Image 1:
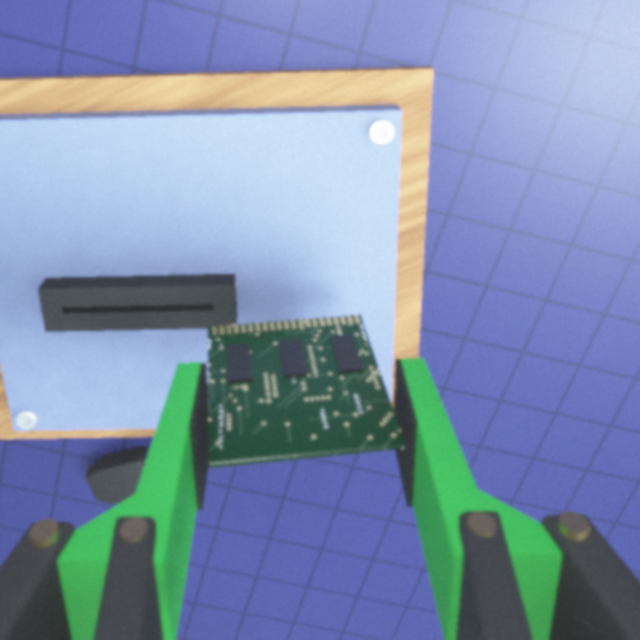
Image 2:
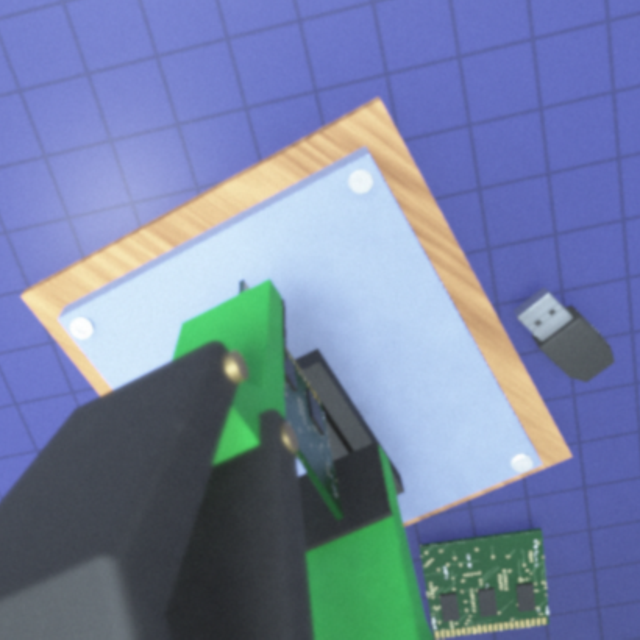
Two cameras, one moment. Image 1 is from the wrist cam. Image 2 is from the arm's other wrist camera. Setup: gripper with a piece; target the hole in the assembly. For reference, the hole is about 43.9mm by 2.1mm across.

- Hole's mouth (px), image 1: [137, 308]
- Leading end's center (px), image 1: [284, 322]
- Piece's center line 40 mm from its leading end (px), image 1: [304, 430]
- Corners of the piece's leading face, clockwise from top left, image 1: [208, 326], [359, 313], [359, 318], [208, 330]
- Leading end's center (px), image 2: [280, 342]
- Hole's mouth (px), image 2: [342, 439]
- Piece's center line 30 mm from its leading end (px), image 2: [287, 399]
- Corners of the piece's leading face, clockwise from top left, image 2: [239, 281], [244, 279], [320, 401], [315, 403]
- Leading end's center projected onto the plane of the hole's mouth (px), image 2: [280, 332]
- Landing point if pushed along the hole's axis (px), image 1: [284, 313]
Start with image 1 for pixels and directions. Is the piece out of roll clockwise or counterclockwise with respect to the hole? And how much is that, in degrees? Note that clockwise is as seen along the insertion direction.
0 degrees
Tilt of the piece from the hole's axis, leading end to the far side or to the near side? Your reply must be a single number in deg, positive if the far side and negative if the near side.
-4
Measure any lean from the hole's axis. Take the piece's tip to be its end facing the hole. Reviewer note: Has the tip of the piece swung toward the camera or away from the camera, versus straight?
The tip has swung 4° toward the camera.
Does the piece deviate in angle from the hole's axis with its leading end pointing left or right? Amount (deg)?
Left, 7 degrees
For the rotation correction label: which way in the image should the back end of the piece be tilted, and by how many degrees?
Left, 7°
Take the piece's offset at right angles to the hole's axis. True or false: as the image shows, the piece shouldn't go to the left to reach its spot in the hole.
False
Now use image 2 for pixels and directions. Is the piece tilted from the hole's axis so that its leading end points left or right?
Left
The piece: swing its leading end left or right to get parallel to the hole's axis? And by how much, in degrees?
Right, 3 degrees
